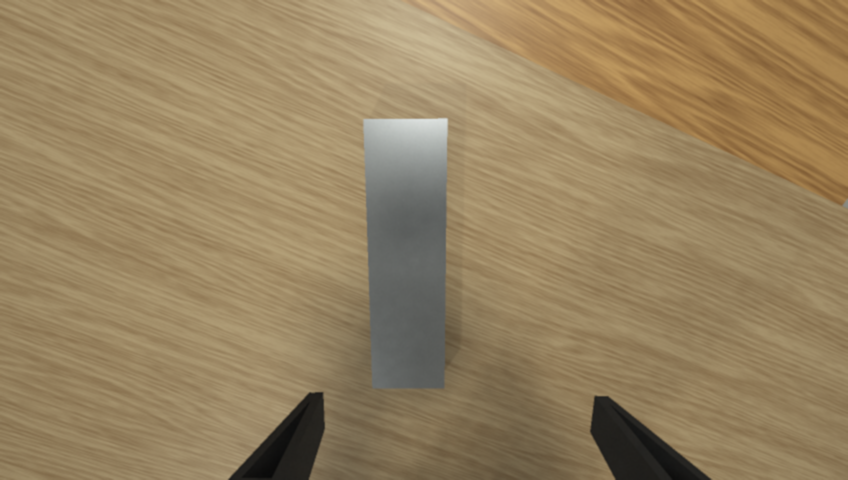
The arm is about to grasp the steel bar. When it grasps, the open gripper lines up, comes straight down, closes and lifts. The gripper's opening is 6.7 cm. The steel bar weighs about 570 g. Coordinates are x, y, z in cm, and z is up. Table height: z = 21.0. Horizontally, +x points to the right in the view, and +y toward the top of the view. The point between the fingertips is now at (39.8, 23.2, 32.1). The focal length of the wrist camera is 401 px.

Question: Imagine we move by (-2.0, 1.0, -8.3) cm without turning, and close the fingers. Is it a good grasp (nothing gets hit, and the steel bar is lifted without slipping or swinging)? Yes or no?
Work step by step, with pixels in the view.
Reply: Open fingertips: (321, 273) and (472, 275)
Their height above the table: 2.8 cm
Way in: clear.
Between the pads: nothing. They close 1.3 cm short of it.
Answer: No

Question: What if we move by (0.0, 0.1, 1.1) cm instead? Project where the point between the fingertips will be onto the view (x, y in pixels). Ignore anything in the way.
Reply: (462, 441)
